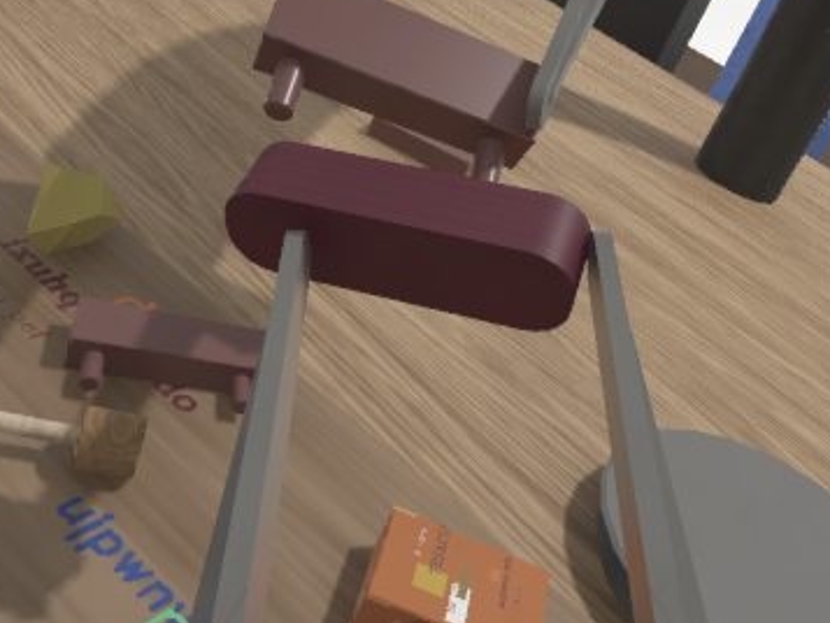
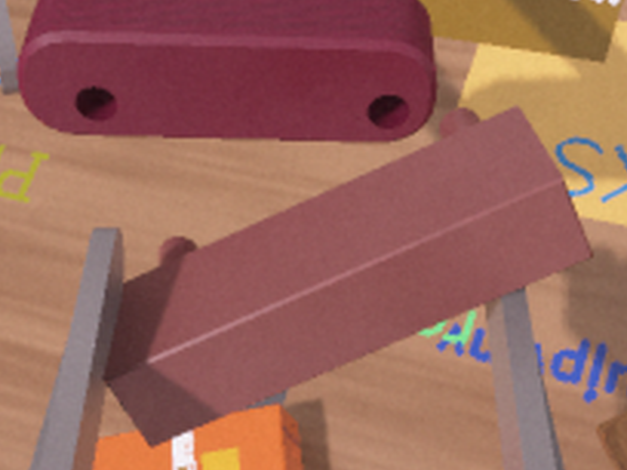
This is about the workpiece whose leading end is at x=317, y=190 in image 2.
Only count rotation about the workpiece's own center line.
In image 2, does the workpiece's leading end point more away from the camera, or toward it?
away

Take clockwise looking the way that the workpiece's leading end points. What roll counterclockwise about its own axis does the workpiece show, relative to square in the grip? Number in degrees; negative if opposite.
+25.6

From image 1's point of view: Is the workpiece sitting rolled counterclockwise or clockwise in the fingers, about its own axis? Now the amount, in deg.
25.6 degrees clockwise
